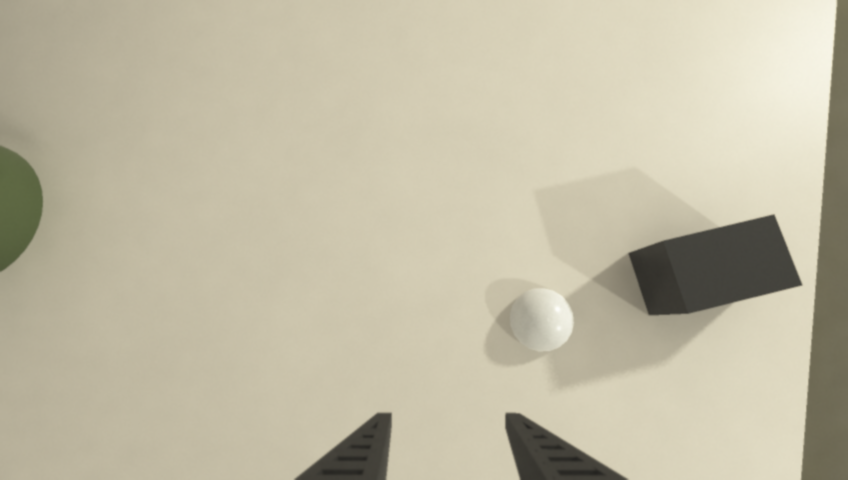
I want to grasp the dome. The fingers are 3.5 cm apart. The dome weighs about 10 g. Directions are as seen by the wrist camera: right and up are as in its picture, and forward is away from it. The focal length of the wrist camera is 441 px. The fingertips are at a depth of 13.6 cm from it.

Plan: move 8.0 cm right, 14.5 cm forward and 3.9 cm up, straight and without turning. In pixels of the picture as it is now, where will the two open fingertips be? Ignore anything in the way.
(533, 265) and (588, 265)

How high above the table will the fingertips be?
0.9 cm

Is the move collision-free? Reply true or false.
true

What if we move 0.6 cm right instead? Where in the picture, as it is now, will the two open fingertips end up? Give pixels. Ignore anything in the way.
(412, 420) and (525, 420)

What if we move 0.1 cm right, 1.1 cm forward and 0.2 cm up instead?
(398, 399) and (502, 399)
